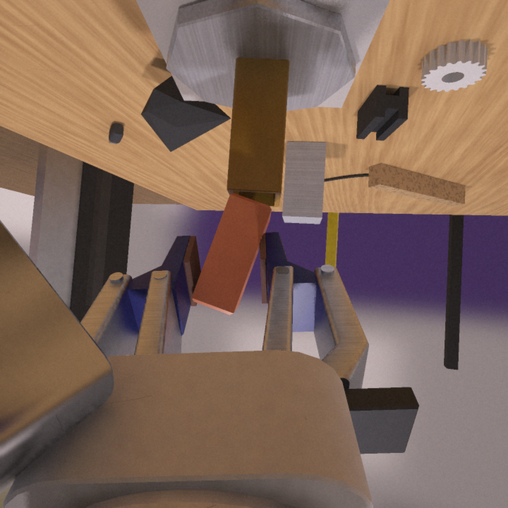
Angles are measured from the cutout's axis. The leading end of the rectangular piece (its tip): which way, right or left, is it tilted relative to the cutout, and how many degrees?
Right, 16°
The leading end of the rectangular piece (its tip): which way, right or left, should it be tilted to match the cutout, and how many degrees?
Left, 16°
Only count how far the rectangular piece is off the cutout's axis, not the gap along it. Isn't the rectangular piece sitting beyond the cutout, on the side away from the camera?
No
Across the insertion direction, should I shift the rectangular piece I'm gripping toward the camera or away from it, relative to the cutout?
I should shift it away from the camera.
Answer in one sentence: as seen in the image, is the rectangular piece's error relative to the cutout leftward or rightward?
Its error is leftward.
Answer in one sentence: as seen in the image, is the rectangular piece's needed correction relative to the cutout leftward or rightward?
Its needed correction is rightward.
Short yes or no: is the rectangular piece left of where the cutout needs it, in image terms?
Yes
